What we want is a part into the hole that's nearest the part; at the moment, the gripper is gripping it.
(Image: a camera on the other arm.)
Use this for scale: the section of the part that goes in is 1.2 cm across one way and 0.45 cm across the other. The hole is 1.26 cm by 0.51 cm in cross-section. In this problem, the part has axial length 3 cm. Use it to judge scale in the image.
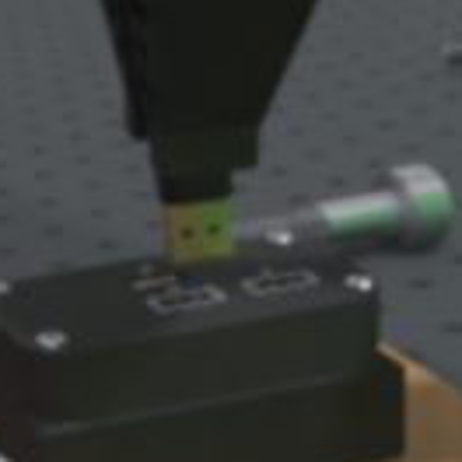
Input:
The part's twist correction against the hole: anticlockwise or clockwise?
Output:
The twist correction is anticlockwise.
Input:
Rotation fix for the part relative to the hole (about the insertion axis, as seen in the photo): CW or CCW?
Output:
CCW
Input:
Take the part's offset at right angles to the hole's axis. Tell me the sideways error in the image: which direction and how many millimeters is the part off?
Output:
Right, 2.7 mm
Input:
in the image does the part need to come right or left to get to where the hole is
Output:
left
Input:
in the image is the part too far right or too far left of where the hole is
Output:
too far right
